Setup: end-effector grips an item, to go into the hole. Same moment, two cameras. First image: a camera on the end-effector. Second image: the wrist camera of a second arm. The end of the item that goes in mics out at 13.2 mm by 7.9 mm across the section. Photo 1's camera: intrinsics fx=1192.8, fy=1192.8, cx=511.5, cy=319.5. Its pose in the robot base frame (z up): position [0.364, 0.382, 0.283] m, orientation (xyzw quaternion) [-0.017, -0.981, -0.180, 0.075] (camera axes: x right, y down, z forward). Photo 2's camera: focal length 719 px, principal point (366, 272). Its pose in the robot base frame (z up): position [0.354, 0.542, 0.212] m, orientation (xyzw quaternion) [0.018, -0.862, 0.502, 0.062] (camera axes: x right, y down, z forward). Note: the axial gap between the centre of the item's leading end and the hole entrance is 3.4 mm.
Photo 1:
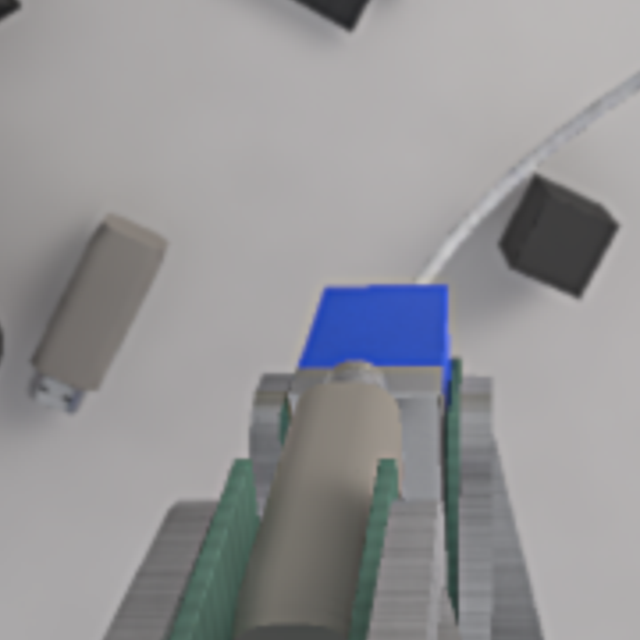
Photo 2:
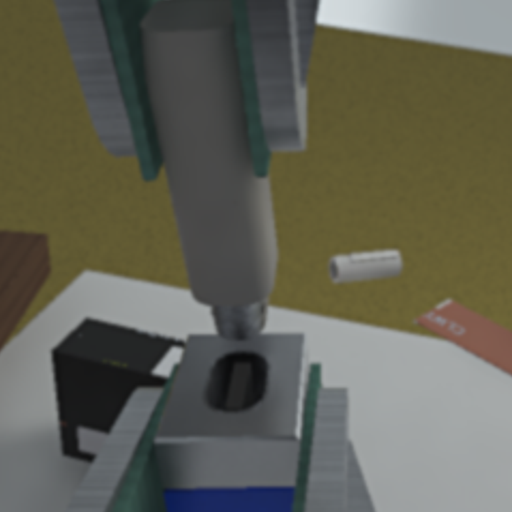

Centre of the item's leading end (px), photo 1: (358, 406)
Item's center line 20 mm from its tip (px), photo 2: (225, 207)
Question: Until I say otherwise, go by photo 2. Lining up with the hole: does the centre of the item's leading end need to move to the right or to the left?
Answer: Left
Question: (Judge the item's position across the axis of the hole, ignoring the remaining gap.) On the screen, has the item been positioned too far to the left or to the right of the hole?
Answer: It has been positioned too far to the right.
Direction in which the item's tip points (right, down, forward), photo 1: [0.00, -0.46, 0.89]
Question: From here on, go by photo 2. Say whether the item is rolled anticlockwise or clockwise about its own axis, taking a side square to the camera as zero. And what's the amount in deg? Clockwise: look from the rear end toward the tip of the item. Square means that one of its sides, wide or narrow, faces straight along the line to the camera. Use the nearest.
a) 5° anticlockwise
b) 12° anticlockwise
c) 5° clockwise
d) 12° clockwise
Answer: d
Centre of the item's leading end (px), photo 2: (243, 314)
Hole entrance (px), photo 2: (238, 380)
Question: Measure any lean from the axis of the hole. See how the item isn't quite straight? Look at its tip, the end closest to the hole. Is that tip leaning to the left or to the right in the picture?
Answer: Right
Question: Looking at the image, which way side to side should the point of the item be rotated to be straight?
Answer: Left
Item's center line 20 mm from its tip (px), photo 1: (337, 502)
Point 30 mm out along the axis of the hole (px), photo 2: (217, 194)
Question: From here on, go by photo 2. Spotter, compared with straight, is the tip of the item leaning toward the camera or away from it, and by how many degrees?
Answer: Away from the camera, 6°
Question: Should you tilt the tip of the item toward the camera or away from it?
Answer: toward
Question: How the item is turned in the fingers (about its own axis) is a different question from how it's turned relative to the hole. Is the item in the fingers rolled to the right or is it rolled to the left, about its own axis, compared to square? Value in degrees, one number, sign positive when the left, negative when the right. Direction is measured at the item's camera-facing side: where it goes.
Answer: 0
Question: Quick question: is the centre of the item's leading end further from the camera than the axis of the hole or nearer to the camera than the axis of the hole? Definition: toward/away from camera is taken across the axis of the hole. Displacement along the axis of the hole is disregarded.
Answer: Further
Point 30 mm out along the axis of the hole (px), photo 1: (345, 619)
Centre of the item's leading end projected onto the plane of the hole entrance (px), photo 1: (360, 394)
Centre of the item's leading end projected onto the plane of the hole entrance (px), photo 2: (244, 331)
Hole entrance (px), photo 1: (368, 481)
